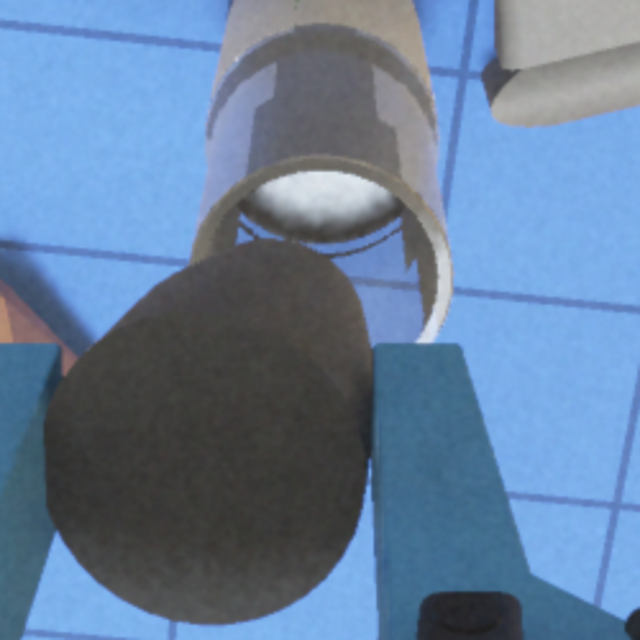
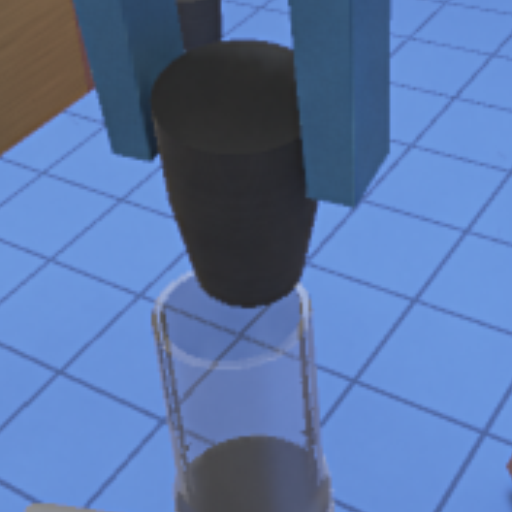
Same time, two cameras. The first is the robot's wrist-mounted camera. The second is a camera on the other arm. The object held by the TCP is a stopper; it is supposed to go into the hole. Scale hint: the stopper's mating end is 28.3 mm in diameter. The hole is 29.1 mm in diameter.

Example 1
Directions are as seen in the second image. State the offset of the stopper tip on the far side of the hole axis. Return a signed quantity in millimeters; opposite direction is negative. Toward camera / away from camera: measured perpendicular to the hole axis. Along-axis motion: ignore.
-3

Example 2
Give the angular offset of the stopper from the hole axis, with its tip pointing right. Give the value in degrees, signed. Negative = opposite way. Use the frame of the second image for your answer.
-2

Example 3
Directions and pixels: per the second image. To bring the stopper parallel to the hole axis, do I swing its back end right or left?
left

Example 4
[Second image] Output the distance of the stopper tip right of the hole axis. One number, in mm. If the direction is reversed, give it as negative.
5

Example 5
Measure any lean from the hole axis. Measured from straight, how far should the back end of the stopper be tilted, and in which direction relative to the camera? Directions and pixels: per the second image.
11°, away from the camera
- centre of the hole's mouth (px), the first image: (320, 281)
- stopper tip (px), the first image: (273, 328)
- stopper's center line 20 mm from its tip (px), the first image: (244, 385)
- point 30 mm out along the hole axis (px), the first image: (319, 395)
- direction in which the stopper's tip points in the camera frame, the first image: [0.12, -0.19, 0.97]
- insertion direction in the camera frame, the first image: [0.00, -0.33, 0.94]
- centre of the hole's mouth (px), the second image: (231, 310)
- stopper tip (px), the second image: (248, 263)
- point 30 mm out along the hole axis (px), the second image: (216, 189)
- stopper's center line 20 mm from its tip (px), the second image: (244, 192)
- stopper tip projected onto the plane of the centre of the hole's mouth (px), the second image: (254, 317)
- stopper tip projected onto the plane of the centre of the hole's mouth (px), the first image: (277, 280)

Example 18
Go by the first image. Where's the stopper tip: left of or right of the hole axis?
left
